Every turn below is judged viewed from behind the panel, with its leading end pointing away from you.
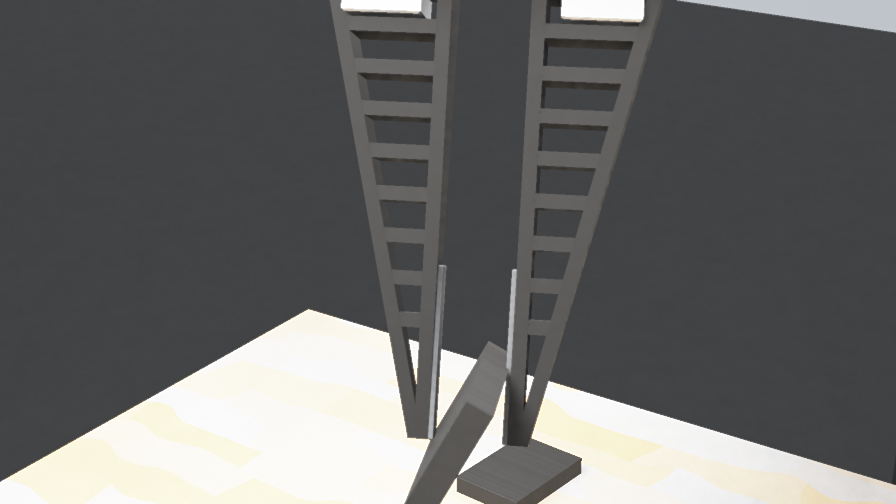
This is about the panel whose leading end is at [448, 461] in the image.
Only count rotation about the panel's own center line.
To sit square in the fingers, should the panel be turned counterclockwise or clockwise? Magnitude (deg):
clockwise, 28 degrees
